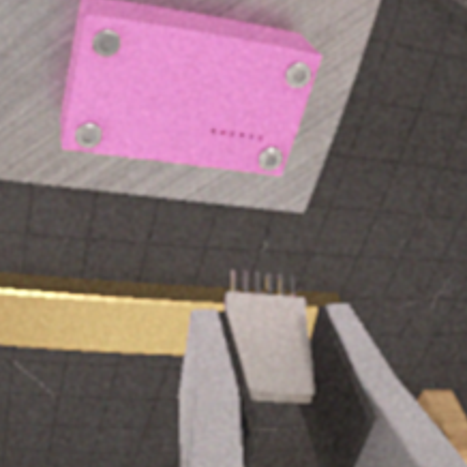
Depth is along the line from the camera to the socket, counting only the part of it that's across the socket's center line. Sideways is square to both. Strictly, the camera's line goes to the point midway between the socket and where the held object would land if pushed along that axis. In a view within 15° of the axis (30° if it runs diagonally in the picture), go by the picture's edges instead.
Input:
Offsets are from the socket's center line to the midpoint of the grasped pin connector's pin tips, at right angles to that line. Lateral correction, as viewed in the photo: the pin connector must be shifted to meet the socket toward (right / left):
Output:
Right

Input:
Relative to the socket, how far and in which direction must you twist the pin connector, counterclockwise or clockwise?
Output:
Twist it 9° clockwise.

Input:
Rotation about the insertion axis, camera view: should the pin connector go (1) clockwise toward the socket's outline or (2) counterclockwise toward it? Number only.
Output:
1

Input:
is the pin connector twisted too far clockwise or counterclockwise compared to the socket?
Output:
counterclockwise

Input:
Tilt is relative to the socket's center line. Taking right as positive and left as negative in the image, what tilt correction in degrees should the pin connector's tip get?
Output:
-14°

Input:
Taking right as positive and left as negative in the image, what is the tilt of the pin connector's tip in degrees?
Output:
14°

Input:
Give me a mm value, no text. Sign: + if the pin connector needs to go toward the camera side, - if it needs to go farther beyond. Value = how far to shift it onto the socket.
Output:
11

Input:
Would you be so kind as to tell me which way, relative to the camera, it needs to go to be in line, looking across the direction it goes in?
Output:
Toward the camera
